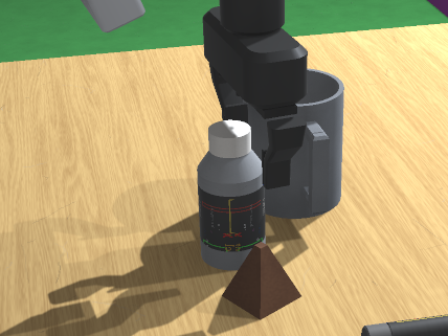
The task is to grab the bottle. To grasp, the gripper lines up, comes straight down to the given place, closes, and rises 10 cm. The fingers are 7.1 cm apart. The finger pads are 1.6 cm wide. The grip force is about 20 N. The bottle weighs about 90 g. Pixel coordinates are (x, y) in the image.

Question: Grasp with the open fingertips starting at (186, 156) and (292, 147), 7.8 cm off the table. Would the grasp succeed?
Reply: Yes
